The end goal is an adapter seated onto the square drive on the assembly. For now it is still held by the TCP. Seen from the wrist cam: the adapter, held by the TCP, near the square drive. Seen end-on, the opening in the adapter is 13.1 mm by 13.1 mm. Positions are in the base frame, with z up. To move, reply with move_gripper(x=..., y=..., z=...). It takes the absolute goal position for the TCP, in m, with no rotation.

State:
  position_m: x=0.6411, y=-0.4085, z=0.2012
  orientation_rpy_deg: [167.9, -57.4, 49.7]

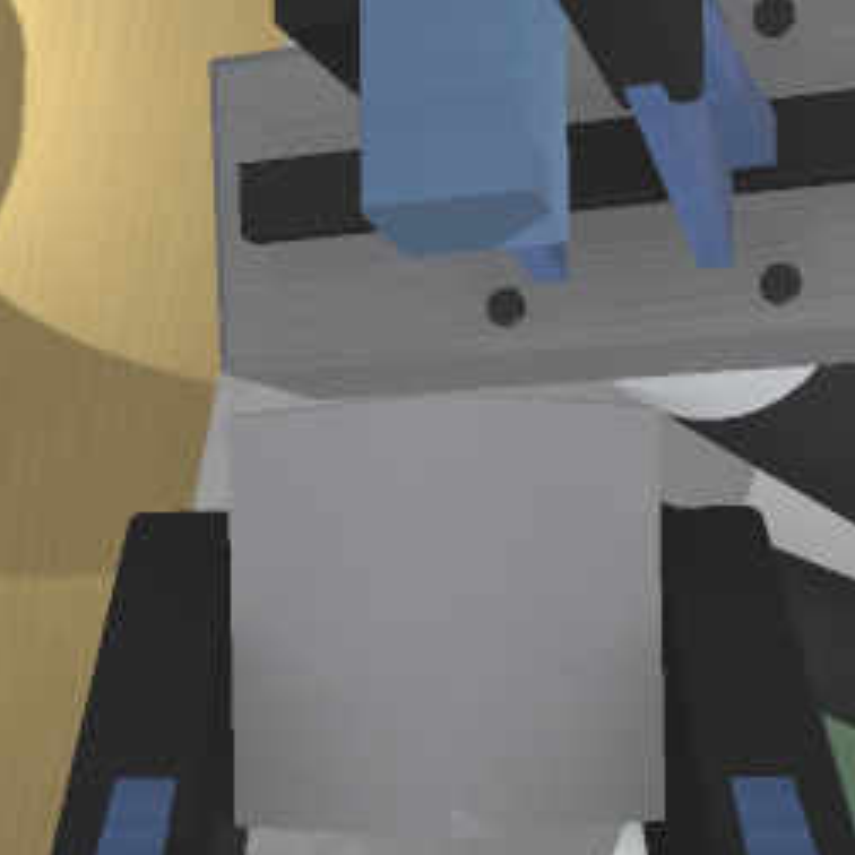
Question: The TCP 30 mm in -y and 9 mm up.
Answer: move_gripper(x=0.6411, y=-0.4385, z=0.2102)
